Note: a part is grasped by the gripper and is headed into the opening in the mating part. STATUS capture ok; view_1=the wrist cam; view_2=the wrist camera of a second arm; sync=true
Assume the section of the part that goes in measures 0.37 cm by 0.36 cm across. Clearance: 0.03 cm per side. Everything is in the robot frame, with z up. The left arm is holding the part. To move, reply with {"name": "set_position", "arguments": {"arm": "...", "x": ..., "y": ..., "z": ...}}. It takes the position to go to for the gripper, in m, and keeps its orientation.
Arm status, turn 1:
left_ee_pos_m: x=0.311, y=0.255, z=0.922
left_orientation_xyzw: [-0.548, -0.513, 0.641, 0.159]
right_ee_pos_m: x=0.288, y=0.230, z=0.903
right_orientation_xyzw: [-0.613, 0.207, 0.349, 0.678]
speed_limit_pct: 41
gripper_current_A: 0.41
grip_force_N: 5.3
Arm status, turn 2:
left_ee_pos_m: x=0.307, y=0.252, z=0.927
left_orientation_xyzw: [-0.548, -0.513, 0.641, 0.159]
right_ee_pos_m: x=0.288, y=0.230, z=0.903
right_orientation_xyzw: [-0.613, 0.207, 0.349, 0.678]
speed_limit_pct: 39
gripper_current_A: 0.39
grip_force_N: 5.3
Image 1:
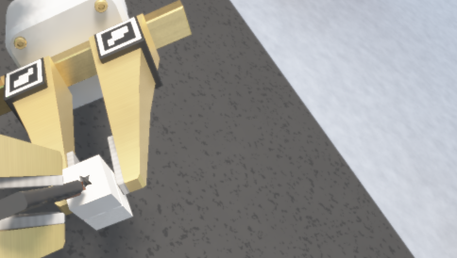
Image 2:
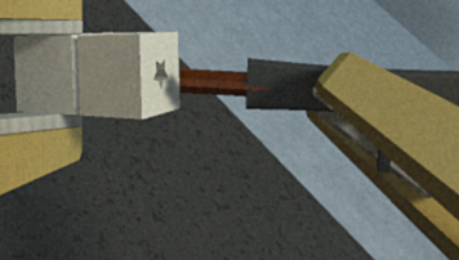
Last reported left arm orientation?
[-0.548, -0.513, 0.641, 0.159]

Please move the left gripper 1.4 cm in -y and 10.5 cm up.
{"name": "set_position", "arguments": {"arm": "left", "x": 0.307, "y": 0.238, "z": 1.032}}
